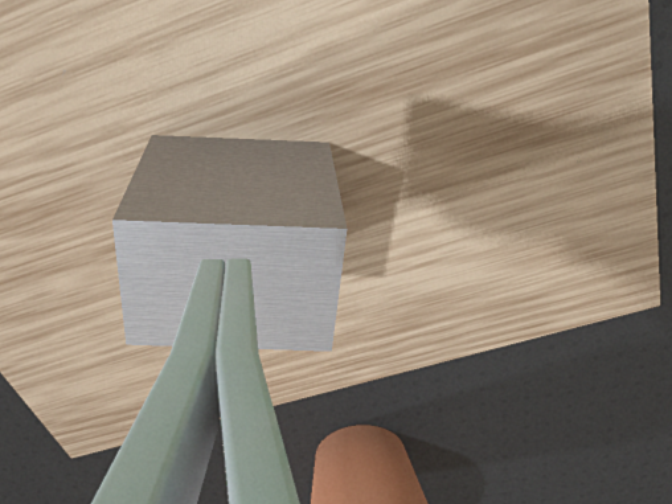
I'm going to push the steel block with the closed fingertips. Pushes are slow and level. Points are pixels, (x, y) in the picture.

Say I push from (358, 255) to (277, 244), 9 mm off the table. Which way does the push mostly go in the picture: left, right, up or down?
left

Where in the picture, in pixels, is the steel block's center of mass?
(235, 235)

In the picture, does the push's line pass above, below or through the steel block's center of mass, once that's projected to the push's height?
Below it

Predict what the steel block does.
It slides, and turns clockwise by about 20° (seen from above).
